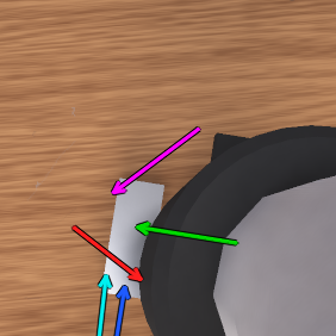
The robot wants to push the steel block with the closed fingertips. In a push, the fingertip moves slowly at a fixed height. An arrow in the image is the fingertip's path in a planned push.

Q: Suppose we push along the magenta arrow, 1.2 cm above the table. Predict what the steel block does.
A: It slides, and turns counterclockwise by about 30° (seen from above).
